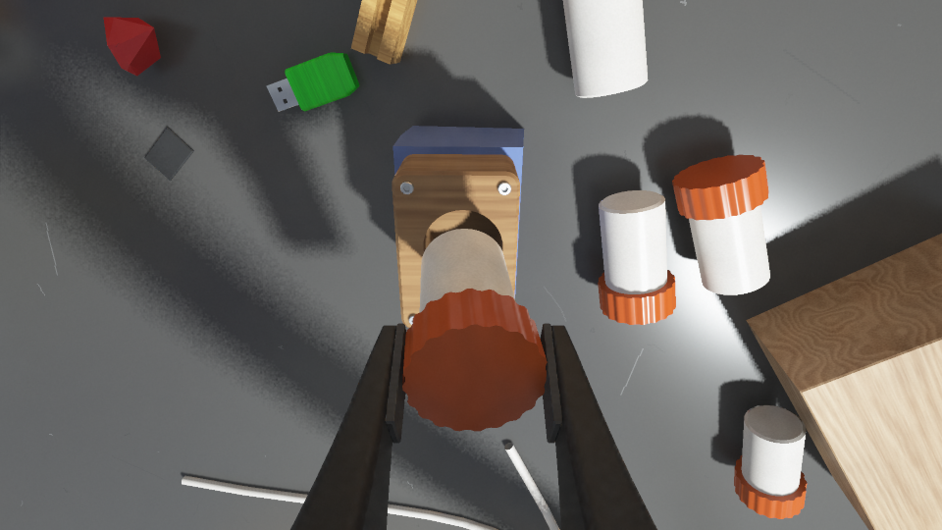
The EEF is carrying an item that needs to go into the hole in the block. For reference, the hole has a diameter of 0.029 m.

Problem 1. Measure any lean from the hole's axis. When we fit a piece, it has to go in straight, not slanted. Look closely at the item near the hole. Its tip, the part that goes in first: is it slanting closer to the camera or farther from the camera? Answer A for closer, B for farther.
A
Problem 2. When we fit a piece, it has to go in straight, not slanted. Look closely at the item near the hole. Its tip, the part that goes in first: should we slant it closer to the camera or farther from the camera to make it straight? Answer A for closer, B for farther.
B
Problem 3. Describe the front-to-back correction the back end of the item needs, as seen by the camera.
Leaning toward the camera
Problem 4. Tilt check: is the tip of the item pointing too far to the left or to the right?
left
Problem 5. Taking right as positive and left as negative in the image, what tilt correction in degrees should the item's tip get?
5°
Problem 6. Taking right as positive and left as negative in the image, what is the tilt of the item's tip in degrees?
-5°
